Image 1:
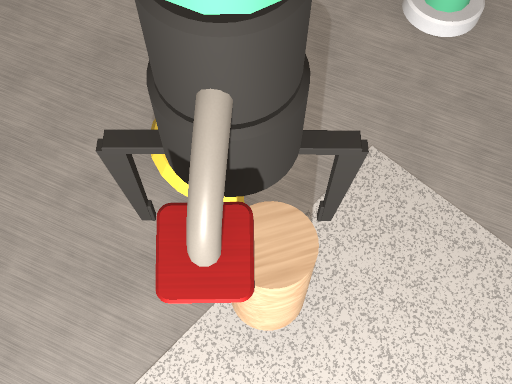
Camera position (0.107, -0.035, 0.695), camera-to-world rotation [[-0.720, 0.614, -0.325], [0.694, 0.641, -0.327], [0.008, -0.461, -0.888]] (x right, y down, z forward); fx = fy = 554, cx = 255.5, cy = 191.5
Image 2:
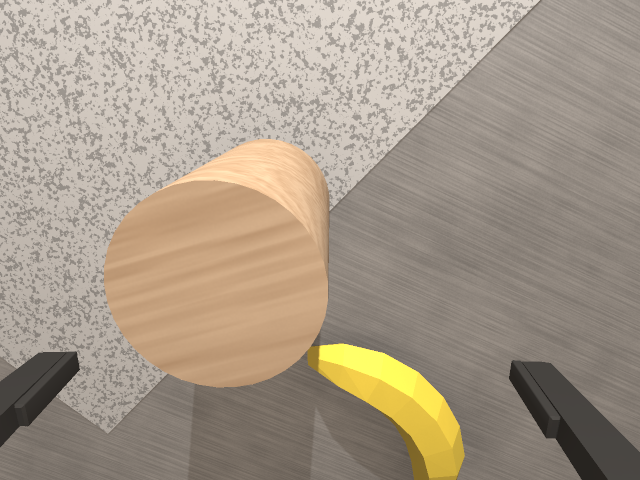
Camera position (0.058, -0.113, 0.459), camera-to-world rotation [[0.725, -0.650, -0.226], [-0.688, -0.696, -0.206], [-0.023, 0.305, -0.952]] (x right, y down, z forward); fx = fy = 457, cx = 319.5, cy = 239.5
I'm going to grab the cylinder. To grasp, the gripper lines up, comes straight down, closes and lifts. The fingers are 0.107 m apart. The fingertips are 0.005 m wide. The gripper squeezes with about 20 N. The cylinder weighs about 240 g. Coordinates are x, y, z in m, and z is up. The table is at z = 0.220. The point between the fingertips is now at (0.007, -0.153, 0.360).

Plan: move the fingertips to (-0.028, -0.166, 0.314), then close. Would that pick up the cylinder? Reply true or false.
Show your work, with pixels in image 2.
Open fingertips: (113, 369) and (404, 375)
Their height above the table: 0.094 m
Way in: clear.
Between the pads: nothing. They close 0.007 m to the side of it.
Answer: false

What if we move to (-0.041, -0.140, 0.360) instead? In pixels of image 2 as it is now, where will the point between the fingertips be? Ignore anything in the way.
(131, 438)

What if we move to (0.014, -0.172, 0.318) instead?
(354, 317)

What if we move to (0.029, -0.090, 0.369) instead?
(137, 107)

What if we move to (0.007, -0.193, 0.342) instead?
(389, 415)

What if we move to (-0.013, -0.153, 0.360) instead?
(236, 410)

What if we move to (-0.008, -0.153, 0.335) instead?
(264, 346)

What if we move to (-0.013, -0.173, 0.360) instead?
(289, 454)
